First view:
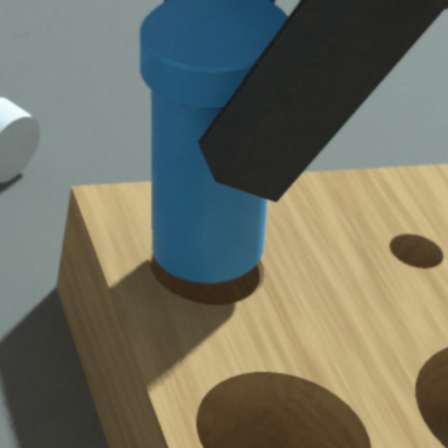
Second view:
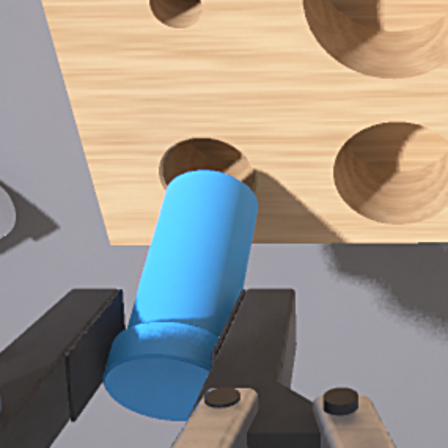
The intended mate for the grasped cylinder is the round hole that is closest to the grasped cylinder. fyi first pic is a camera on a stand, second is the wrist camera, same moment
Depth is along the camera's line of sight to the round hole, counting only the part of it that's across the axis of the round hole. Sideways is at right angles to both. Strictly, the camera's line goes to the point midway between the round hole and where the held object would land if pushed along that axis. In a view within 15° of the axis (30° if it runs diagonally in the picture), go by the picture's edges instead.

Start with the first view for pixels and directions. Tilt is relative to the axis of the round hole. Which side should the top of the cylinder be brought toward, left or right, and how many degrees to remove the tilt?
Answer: Right, 9°

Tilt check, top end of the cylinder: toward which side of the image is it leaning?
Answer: Left

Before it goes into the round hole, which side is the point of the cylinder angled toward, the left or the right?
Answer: It's angled toward the right.

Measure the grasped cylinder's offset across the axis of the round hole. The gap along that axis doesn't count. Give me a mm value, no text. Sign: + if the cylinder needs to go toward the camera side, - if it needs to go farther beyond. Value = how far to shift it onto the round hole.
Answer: -2

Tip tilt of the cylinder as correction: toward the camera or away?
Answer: As correction, the tip should be tilted 4° toward the camera.

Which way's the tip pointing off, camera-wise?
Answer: Away from the camera.
